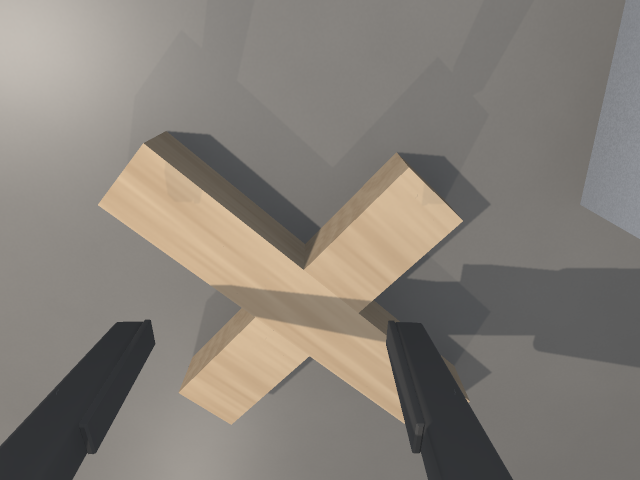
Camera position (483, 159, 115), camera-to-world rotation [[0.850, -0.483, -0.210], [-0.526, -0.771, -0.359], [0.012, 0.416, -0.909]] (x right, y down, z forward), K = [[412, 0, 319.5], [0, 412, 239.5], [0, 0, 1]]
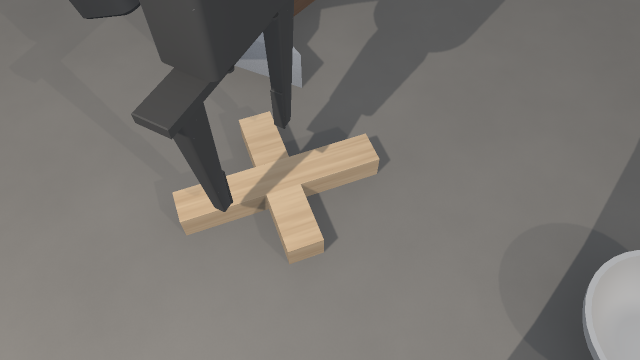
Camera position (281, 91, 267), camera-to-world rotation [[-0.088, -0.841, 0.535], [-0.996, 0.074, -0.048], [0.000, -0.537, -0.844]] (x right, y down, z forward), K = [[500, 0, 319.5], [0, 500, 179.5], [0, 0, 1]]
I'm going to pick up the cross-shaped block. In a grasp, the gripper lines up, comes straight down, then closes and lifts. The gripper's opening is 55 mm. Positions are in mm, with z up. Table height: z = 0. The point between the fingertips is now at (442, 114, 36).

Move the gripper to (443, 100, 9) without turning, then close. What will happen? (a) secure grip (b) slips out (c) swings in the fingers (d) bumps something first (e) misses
a

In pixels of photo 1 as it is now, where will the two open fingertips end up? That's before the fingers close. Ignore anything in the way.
(217, 305) and (397, 306)

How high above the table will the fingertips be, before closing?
9 mm

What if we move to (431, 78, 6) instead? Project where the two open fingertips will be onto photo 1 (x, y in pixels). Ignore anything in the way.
(231, 363) and (393, 364)
